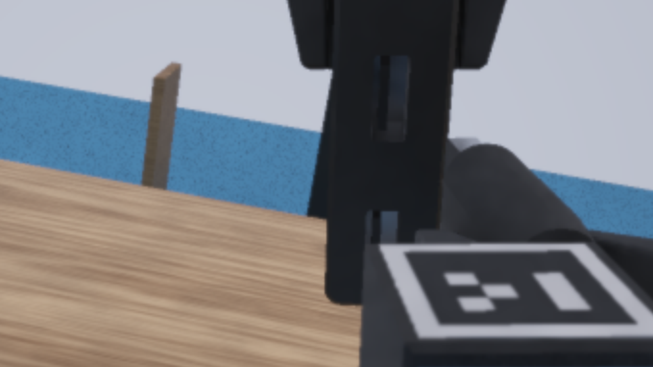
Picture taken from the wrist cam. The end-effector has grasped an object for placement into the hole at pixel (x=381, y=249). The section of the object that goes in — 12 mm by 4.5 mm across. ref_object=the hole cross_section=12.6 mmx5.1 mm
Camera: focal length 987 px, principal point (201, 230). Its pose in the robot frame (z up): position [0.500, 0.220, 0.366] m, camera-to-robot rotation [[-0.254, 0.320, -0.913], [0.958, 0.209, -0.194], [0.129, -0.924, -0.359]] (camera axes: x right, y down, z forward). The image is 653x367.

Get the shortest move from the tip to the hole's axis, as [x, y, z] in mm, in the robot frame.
[0.6, -8.3, -14.1]
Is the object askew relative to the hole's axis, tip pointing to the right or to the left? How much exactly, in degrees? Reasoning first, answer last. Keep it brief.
Tip at (458, 177)
20 mm back along its center line: (496, 226)
If it were straight, that would be at (469, 225)
The difference has a component of 26.3 px to the right
At about 8.33 px/mm, that's 26.3 / 8.33 = 3.2 mm
Its back end leans asin(3.2 / 20) = 9° that way, so its tip points to the left
Answer: 9° left
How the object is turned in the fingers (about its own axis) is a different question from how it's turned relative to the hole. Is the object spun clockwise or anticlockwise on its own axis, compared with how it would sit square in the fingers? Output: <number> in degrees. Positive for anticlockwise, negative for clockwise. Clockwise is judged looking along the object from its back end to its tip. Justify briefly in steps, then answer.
Across its tip, its midline runs from (442, 178) to (474, 177)
Square in the fingers, that would run from (442, 178) to (474, 177)
So it's rolled about 0°
Answer: 0
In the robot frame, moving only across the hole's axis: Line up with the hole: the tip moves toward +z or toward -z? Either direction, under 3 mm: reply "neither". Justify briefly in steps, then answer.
Move to the right ≈ -12.1 mm, along [-0.08, 0.95, 0.29]
Move further from the camera ≈ 11.1 mm, along [-0.03, 0.29, -0.96]
z: -12.1 × 0.29 + 11.1 × -0.96 = -14.2 mm
Answer: -z
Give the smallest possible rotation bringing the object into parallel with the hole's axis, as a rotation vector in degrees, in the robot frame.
[0, 1, -9]
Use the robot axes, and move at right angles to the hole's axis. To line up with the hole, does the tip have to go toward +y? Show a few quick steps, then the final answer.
Move to the right ≈ -12.1 mm, along [-0.08, 0.95, 0.29]
Move further from the camera ≈ 11.1 mm, along [-0.03, 0.29, -0.96]
y: -12.1 × 0.95 + 11.1 × 0.29 = -8.3 mm
Answer: no
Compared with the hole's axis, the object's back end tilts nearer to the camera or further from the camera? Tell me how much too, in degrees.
2° further
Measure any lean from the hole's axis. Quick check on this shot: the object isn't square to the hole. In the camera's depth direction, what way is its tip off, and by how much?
Toward the camera, 2°
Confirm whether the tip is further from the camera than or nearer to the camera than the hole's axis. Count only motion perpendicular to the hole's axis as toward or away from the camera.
nearer
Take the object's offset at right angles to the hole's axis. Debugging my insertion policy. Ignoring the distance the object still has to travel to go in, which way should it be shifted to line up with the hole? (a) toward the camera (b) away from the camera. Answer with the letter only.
b
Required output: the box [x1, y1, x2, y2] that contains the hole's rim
[362, 210, 400, 288]
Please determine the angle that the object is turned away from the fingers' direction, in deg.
0
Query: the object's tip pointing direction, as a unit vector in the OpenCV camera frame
[0.01, -0.35, 0.94]
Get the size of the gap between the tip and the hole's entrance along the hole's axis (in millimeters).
3.0
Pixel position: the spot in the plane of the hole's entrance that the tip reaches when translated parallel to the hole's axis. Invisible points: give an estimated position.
(457, 171)
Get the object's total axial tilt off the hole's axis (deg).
9
